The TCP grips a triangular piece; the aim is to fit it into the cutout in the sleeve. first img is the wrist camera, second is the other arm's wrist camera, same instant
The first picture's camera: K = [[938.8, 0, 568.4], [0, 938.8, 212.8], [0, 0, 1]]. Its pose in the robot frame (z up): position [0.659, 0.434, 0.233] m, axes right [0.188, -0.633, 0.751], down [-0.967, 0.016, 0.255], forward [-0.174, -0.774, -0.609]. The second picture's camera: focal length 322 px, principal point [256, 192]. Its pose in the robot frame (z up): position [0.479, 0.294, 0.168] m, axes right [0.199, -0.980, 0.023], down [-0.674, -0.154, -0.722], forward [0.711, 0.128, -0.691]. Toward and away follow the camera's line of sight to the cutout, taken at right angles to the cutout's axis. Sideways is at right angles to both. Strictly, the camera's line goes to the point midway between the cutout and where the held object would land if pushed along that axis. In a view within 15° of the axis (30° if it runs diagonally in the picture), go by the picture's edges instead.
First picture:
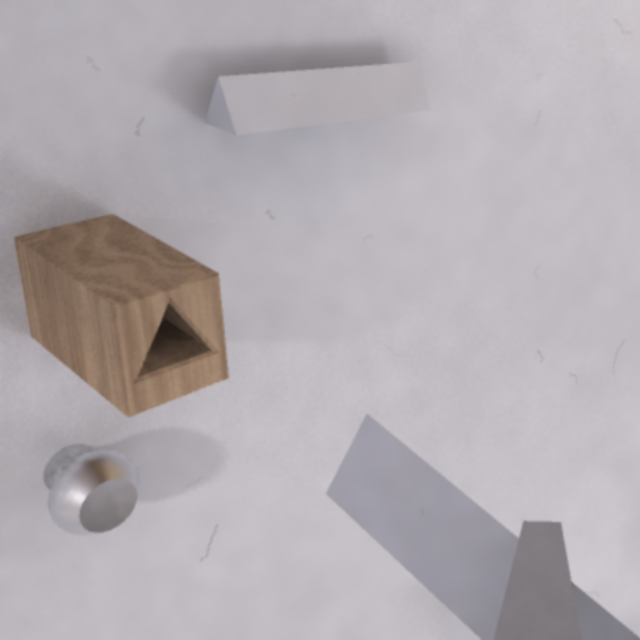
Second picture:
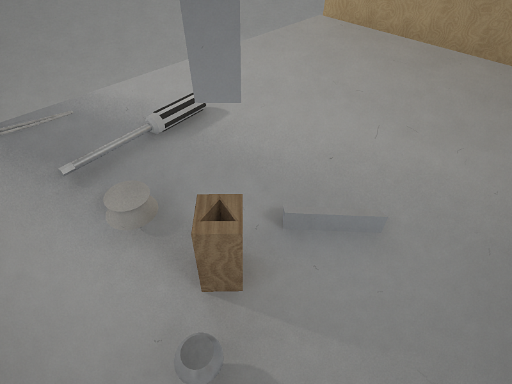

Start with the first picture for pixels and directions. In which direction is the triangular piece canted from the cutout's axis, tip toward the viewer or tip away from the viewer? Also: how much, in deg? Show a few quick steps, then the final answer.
If it were straight, the triangular piece would be seen about 48° from end-on
It's seen about 54° from end-on
Its tail end leans 54 - 48 = 6° away from the viewer, so its tip points toward the viewer
Answer: toward, 6°

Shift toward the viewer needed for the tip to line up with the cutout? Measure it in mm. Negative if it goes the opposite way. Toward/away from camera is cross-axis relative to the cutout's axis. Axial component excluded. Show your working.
The first picture: tip at [364, 454], cutout at [175, 344]
The second picture: tip at [218, 94], cutout at [218, 212]
Let g be the gap along the axis, d the offset away from the first picture's camera, and s the offset downward in the first picture
s ≈ -2.8 mm
In the first picture it looks 37.8 mm out along the axis: 0.58 g + 0.81 d + 0.01 s = 37.8
In the second picture it looks 41.5 mm out along the axis: 0.68 g - 0.61 d - 0.4 s = 41.5
Solving: g = 61.7 mm, d = 2.5 mm
Answer: 2.5

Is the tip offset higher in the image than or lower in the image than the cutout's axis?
higher
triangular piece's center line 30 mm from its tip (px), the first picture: [477, 552]
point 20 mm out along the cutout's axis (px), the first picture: [223, 378]
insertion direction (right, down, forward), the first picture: [-0.75, -0.26, 0.61]
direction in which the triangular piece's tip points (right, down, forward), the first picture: [-0.74, -0.39, 0.56]
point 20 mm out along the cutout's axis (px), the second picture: [215, 181]
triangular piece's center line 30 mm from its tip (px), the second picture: [211, 4]
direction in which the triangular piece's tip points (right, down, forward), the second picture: [-0.02, 0.61, 0.79]
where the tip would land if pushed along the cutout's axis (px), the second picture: [225, 212]
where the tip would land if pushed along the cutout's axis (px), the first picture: [191, 339]
